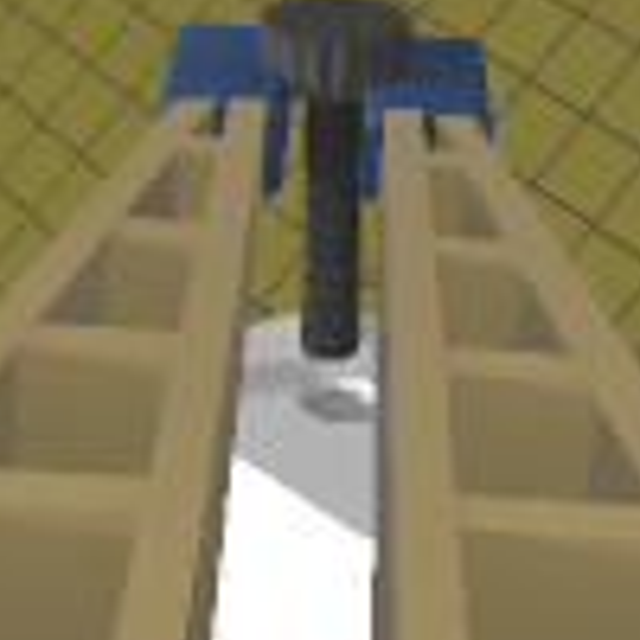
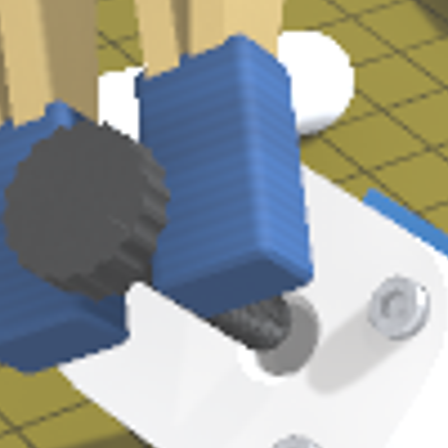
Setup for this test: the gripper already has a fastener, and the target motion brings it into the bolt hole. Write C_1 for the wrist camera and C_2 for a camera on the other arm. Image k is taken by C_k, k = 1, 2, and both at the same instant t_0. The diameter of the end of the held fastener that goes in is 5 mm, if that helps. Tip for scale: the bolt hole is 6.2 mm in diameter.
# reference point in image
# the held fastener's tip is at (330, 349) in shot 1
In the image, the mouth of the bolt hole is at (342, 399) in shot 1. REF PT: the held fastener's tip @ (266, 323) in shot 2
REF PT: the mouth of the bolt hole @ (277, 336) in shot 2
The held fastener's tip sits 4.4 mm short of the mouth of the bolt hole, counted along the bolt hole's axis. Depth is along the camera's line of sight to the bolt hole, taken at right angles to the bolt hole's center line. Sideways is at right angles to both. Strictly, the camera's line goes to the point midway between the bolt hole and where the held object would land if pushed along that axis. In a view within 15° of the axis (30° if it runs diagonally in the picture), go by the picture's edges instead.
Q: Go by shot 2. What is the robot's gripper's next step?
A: Move the fastener 1 mm further from the camera. Then guide it straight in.
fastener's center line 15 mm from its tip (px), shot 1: (333, 186)
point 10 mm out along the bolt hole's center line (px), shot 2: (215, 300)
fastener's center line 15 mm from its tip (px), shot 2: (174, 264)
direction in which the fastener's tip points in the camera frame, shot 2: [0.46, 0.28, 0.84]
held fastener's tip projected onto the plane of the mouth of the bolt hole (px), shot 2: (293, 339)
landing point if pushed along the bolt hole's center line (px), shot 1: (327, 394)
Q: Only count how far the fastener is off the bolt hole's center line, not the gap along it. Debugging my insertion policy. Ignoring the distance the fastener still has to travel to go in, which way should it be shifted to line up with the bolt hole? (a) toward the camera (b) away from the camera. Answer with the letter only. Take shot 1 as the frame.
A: a
